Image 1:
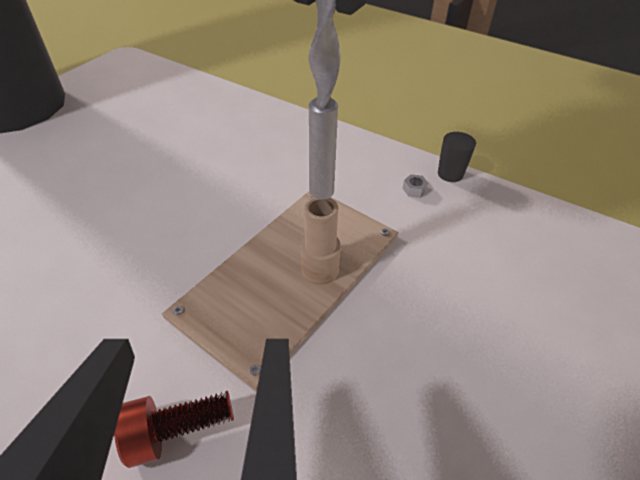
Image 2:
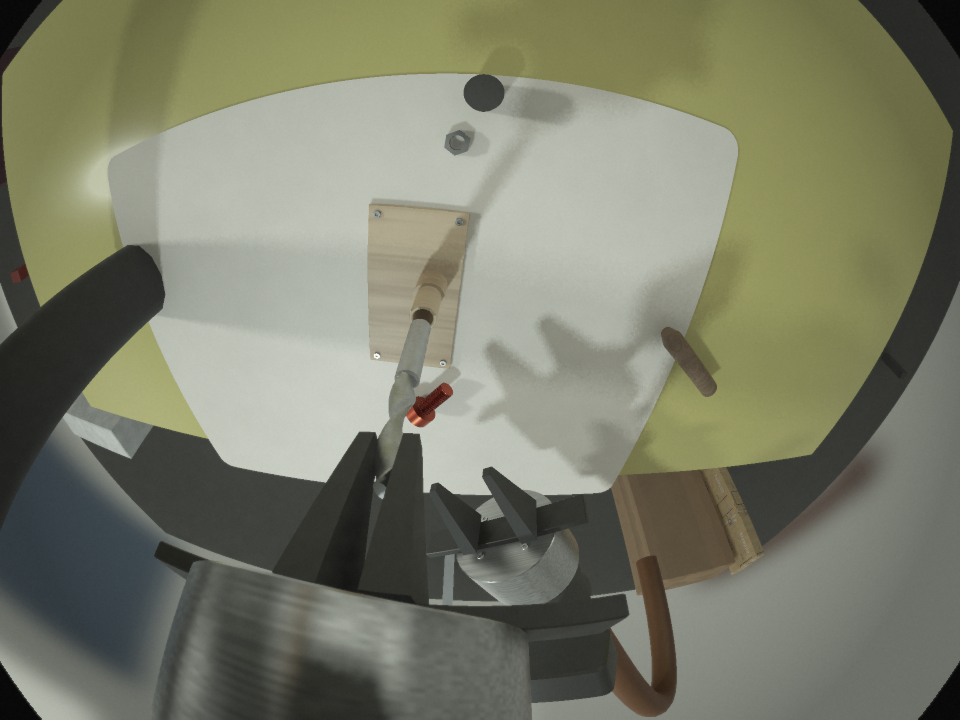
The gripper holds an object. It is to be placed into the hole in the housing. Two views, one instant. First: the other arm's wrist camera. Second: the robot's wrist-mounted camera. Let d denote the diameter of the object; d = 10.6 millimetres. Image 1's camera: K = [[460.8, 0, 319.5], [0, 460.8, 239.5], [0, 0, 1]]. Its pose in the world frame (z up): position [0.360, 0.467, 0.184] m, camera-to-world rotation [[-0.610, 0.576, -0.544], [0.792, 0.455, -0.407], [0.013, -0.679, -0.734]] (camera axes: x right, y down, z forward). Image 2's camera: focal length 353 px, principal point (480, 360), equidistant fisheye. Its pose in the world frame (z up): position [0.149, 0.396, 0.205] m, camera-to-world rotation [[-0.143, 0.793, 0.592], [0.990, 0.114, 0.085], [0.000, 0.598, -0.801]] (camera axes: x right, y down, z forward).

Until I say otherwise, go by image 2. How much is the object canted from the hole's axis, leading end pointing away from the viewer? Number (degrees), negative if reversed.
0
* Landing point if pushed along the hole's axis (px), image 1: (321, 206)
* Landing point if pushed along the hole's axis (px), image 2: (422, 318)
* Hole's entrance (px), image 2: (422, 318)
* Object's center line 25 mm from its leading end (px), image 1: (322, 143)
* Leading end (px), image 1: (321, 192)
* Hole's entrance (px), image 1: (321, 206)
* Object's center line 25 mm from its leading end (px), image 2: (412, 356)
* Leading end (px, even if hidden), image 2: (420, 326)
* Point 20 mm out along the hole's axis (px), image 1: (322, 170)
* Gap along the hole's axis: 7.9 mm
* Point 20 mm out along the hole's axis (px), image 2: (417, 340)
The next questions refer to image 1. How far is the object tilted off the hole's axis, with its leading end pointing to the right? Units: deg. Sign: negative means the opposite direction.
0
